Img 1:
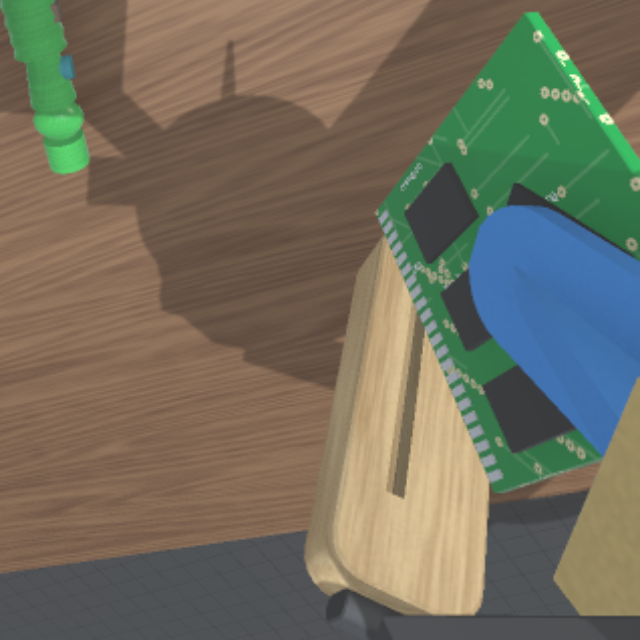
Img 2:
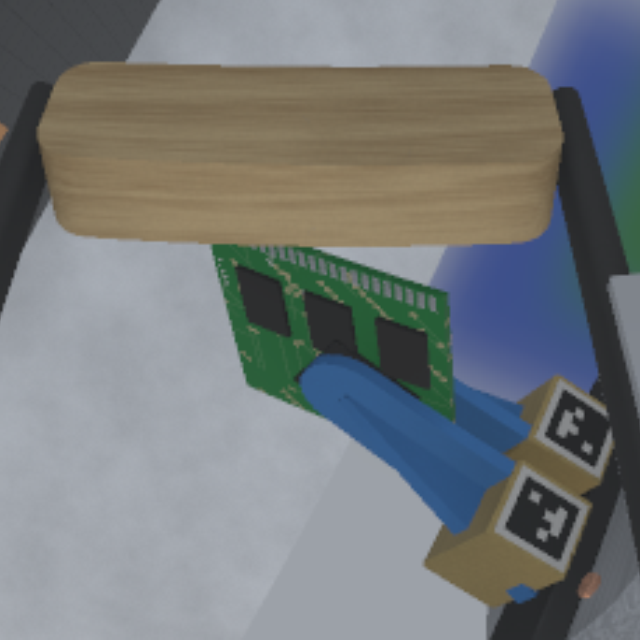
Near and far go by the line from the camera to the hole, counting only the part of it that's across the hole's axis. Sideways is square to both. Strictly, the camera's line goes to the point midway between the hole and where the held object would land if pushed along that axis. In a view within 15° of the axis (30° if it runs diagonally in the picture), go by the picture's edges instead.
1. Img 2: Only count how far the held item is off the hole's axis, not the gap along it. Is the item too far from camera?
Yes
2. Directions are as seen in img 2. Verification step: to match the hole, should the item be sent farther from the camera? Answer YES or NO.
NO
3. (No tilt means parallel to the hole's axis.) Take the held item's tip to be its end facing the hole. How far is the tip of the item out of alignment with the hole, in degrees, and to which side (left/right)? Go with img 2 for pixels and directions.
5 degrees, left
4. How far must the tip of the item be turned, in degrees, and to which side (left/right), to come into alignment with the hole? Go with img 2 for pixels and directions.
5 degrees, right
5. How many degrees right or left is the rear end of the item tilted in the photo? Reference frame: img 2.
5° right.
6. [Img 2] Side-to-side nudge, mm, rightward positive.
-4.6 mm
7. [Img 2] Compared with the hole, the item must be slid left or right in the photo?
Left
